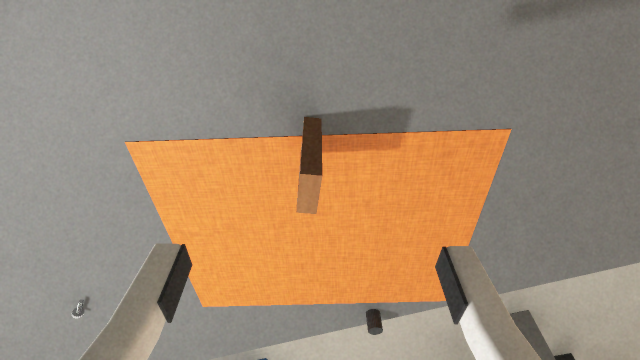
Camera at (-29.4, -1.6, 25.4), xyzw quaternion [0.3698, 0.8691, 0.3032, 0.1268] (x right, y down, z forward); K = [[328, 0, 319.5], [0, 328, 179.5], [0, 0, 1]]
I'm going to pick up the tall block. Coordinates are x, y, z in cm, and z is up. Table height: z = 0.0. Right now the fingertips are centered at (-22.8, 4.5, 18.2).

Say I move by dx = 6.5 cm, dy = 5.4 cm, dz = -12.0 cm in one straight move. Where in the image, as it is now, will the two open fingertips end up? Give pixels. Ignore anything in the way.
(254, 201) and (362, 202)

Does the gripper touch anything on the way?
No

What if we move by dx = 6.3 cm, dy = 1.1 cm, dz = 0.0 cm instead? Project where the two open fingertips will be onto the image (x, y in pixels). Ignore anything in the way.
(137, 332) and (330, 332)

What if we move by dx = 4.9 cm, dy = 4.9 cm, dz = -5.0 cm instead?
(245, 261) and (388, 262)

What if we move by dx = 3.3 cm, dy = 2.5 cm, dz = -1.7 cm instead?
(212, 282) and (397, 284)

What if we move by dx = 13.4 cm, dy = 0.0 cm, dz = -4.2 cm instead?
(98, 300) and (236, 301)

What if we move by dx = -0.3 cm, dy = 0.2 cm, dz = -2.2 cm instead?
(215, 207) and (431, 209)

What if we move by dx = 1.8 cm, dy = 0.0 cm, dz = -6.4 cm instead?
(209, 171) and (373, 173)

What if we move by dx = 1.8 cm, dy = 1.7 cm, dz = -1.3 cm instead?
(212, 266) and (415, 267)
